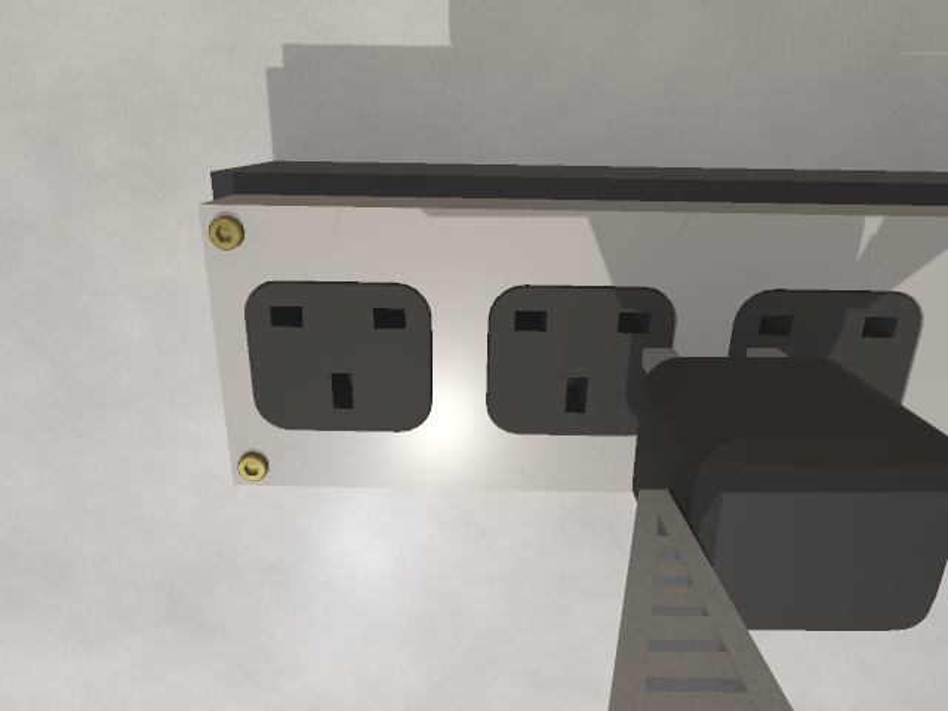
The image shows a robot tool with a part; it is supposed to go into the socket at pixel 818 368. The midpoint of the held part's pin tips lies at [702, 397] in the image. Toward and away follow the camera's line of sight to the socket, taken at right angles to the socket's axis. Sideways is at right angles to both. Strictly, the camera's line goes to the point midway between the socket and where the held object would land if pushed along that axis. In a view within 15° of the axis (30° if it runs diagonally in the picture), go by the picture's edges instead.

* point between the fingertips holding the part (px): [793, 503]
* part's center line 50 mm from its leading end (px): [819, 538]
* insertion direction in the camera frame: [0.01, -0.34, 0.94]
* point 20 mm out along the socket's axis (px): [872, 406]
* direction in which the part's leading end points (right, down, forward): [0.01, -0.34, 0.94]
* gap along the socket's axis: 1.5 mm
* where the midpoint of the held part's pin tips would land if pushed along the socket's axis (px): [700, 394]
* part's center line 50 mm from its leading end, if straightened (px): [818, 536]
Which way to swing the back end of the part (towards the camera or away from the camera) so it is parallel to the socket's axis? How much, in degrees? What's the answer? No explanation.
towards, 0.4°
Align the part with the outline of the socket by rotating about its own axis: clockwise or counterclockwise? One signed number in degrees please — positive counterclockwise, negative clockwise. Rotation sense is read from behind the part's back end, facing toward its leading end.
-1.0
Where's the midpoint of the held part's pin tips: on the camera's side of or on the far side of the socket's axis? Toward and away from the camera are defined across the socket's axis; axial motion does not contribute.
camera's side
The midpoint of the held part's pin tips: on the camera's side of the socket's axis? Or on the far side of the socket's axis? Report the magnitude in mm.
camera's side, 14.8 mm
